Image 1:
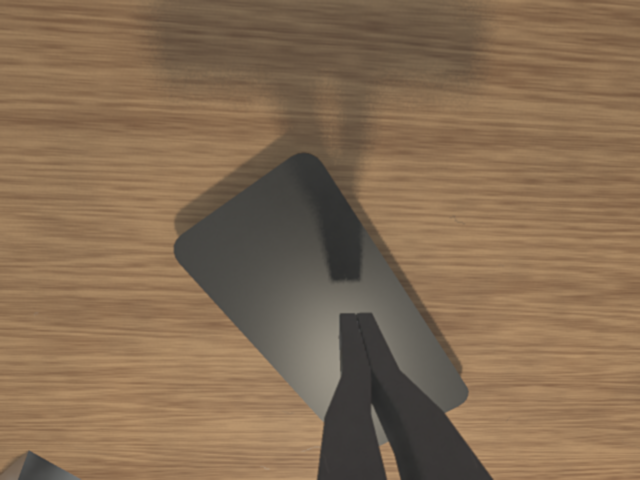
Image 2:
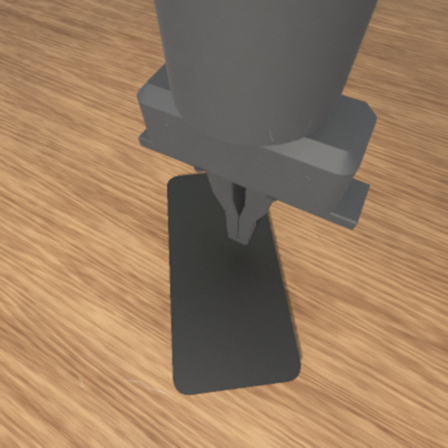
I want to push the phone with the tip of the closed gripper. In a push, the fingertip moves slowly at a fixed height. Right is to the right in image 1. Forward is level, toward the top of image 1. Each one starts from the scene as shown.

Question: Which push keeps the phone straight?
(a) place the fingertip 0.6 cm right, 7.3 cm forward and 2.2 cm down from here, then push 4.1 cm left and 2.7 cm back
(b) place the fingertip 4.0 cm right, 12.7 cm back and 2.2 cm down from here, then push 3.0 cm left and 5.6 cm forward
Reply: (b)
